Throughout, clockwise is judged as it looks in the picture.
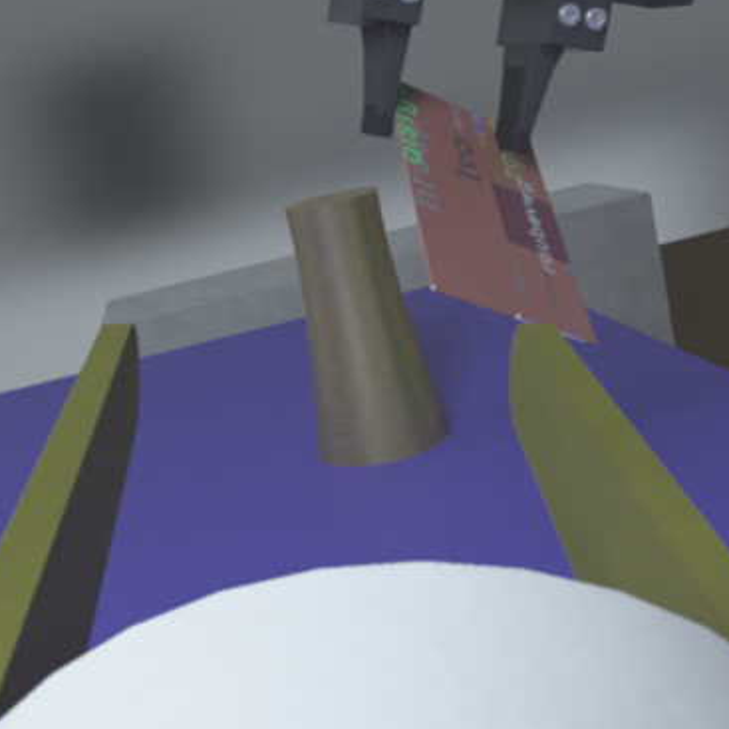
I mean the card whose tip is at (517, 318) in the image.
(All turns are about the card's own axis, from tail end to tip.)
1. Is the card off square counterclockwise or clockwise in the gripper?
clockwise
